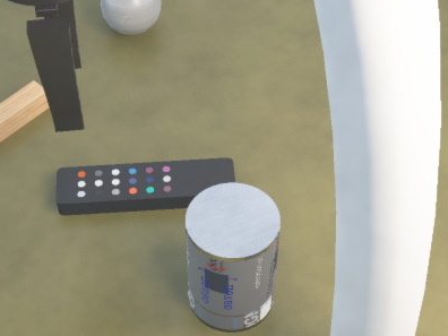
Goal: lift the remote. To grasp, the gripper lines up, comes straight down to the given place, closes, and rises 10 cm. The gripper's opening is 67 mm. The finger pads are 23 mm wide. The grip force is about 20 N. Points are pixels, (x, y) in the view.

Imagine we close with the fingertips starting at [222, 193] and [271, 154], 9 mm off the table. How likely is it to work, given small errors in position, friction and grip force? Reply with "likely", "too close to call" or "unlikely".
unlikely
